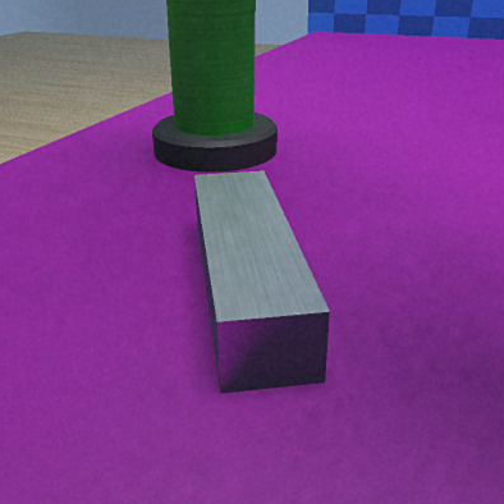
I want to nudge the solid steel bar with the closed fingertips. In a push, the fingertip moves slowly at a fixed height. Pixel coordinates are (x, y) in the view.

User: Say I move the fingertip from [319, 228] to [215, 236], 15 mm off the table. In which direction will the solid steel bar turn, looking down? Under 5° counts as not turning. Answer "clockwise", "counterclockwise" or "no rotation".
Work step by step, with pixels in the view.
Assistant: In the view, it goes mostly left.
The center of mass is at [246, 258].
The push's line passes above the center of mass.
Pushing left, above the center of mass, turns it counterclockwise.
Answer: counterclockwise
